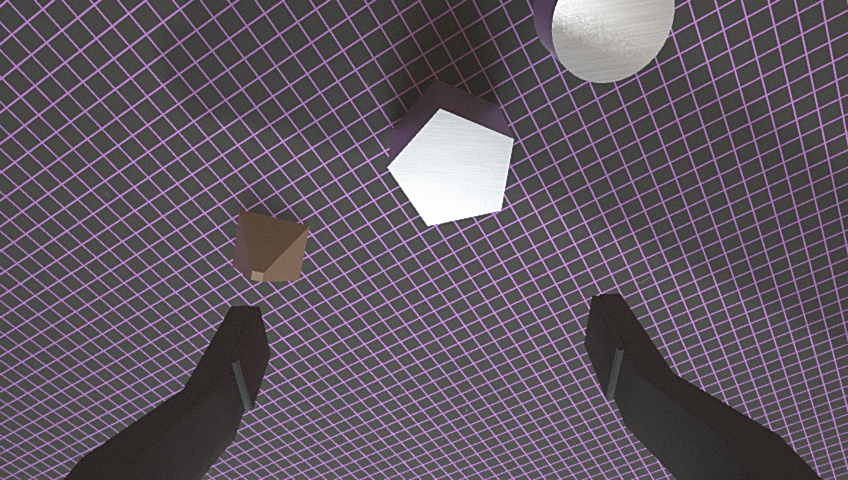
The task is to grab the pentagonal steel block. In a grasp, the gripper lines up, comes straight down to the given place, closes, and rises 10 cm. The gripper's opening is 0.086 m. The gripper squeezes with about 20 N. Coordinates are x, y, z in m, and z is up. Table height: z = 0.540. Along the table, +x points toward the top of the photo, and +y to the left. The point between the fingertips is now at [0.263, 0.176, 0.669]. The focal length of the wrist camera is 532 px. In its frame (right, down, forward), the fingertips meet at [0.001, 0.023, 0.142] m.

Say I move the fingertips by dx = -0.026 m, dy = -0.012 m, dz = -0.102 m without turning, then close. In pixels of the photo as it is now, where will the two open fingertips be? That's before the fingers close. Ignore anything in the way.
[353, 225] and [541, 219]

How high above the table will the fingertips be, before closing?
0.027 m

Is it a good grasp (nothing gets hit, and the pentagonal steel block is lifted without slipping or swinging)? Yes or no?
No
